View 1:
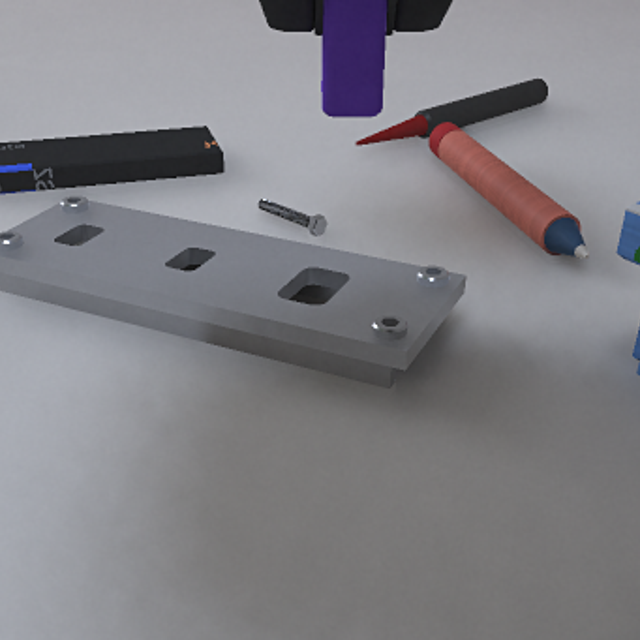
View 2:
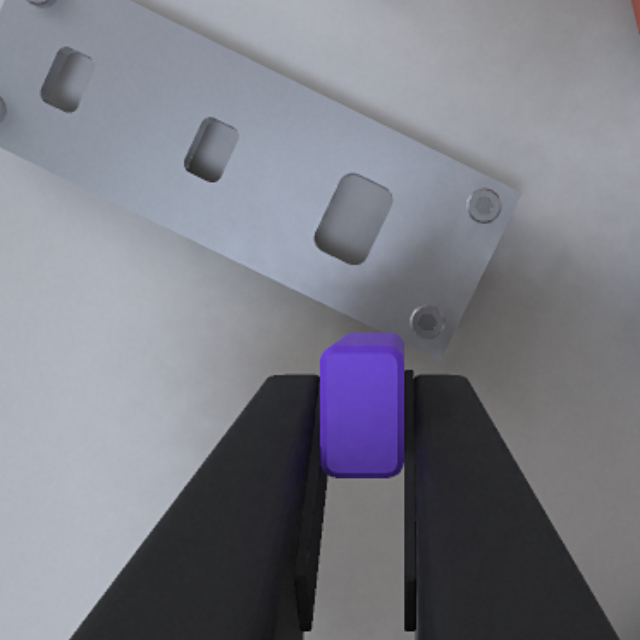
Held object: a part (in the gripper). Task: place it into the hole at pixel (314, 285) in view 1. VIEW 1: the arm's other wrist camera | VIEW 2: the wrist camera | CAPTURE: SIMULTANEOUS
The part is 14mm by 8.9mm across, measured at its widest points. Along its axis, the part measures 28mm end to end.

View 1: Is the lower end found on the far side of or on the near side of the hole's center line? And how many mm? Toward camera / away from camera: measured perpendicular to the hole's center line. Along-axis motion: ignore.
26.1 mm to the near side
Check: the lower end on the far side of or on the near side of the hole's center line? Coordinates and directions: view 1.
near side
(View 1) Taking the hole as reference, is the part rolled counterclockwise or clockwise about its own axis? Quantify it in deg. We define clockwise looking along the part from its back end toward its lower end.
26° counterclockwise
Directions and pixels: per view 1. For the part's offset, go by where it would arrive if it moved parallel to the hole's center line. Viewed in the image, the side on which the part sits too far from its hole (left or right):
Right
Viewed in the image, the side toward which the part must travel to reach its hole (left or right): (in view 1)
Left
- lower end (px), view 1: (350,104)
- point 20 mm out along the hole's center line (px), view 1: (314,190)
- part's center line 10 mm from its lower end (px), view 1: (352,34)
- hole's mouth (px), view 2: (353,219)
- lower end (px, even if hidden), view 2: (372,383)
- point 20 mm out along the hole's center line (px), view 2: (346,208)
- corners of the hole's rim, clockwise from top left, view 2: (345,167), (397,193), (360,270), (309,245)
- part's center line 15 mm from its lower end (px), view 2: (367,397)
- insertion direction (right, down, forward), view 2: [0.00, -0.07, 1.00]
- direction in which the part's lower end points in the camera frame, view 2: [0.00, -0.07, 1.00]
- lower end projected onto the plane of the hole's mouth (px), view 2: (380,358)
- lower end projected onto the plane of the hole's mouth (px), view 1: (343,350)
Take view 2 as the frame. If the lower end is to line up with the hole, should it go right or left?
left
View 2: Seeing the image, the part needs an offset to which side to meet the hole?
The left
